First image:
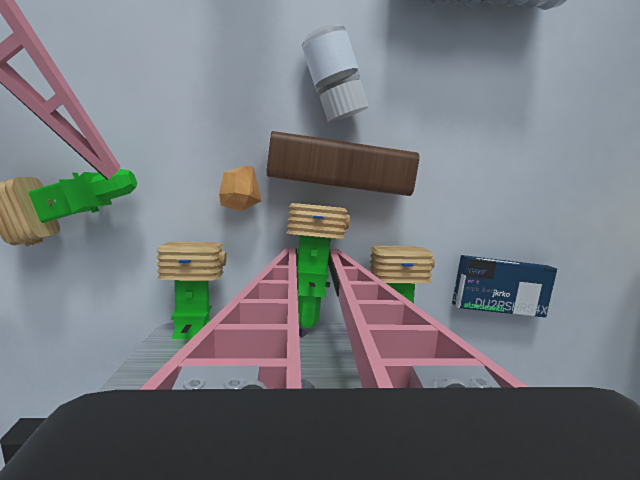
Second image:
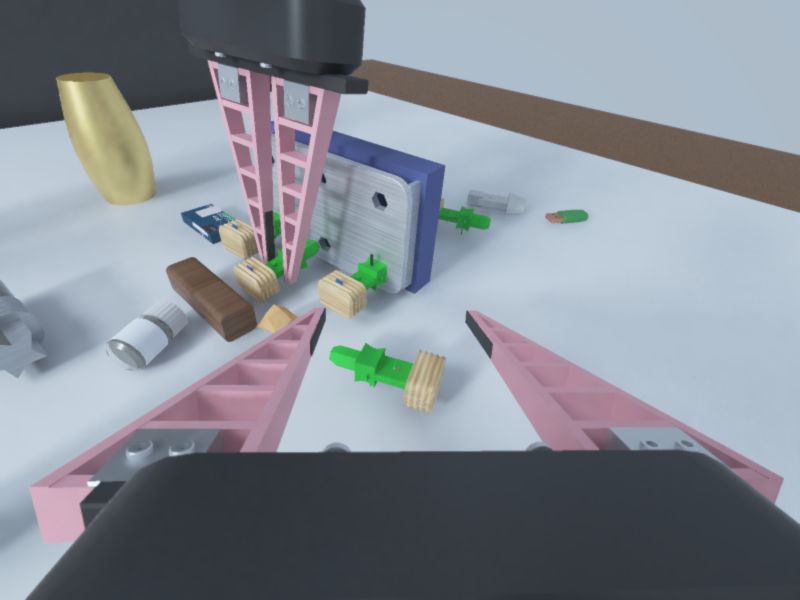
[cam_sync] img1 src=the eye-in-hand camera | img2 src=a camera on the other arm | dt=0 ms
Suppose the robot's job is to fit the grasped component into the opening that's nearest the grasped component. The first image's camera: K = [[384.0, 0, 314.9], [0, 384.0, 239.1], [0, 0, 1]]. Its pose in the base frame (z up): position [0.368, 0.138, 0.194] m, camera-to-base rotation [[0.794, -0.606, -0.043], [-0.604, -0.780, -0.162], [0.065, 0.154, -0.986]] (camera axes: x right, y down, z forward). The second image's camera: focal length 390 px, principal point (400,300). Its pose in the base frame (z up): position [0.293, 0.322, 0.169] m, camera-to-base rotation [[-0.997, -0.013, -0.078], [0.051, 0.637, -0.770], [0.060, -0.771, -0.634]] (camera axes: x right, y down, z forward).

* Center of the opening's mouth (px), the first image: (296,332)
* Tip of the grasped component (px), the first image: (306,325)
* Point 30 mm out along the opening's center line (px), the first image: (297,271)
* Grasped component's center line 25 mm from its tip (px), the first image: (311,274)
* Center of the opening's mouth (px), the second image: (324,244)
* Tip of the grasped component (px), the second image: (316,244)
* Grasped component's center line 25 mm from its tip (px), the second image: (288,261)
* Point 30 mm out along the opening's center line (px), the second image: (292,261)
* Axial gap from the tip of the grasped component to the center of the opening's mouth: 3.2 mm
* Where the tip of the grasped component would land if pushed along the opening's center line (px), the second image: (319,243)
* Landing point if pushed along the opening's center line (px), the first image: (306,332)
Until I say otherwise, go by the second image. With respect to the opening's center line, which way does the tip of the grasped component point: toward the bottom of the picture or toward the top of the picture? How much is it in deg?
Up, 2 degrees
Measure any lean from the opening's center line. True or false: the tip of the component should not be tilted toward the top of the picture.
True
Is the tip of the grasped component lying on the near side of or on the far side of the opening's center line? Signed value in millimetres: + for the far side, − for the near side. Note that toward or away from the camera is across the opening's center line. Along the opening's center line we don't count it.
4.5
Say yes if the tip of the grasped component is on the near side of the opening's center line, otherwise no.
No
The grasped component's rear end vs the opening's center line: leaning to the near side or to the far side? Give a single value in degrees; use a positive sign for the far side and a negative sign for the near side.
7
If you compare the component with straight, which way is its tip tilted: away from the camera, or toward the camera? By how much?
Toward the camera, 7 degrees
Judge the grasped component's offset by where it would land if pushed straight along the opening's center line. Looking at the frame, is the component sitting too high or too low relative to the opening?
Too high
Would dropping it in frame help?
Yes
